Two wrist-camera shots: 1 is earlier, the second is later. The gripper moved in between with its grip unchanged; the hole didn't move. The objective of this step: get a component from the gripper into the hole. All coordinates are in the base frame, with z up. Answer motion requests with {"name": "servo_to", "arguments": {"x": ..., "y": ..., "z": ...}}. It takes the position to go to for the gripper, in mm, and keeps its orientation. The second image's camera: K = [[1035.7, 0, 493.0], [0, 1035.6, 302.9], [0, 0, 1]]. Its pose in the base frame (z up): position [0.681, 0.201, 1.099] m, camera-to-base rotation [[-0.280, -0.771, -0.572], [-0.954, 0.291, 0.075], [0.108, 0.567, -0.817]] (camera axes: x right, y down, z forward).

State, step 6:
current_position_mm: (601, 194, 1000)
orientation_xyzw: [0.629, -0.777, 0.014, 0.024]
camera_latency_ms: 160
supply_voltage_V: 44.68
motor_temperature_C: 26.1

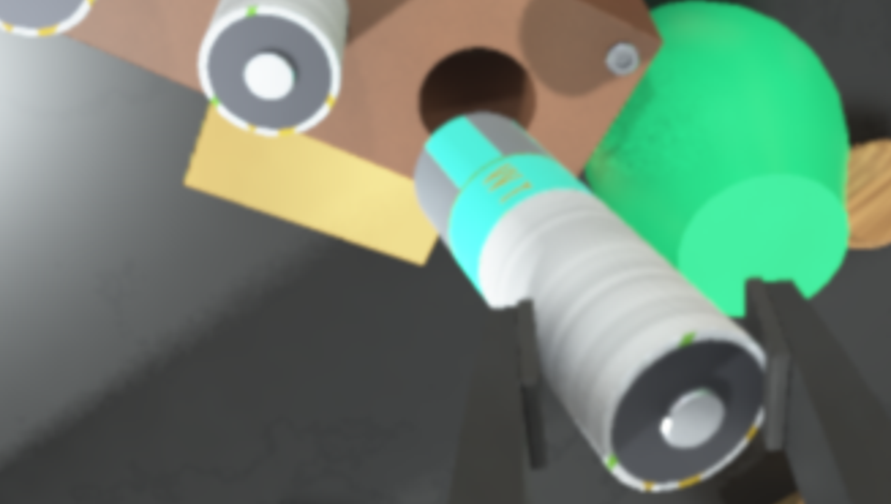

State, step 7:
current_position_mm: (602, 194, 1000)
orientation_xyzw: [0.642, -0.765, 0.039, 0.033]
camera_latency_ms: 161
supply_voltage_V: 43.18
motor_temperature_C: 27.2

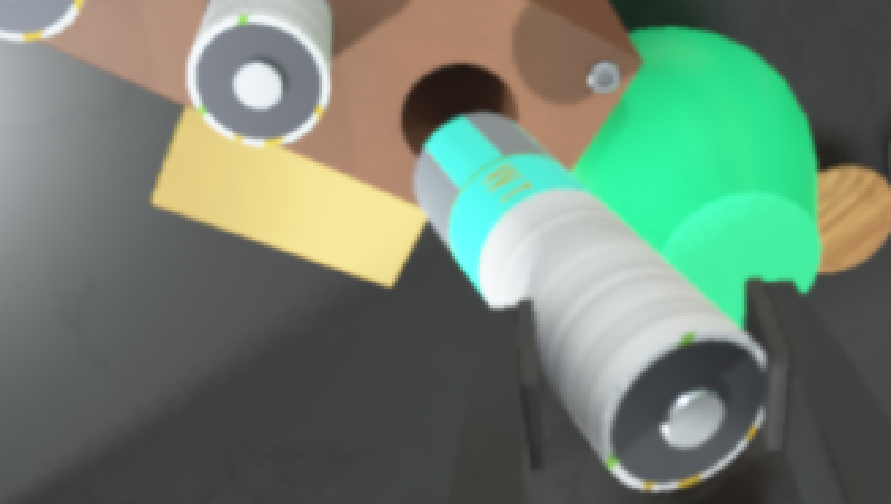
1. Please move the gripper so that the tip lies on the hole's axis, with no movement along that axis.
{"name": "servo_to", "arguments": {"x": 601, "y": 195, "z": 1000}}
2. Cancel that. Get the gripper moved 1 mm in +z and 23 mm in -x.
{"name": "servo_to", "arguments": {"x": 579, "y": 194, "z": 1001}}
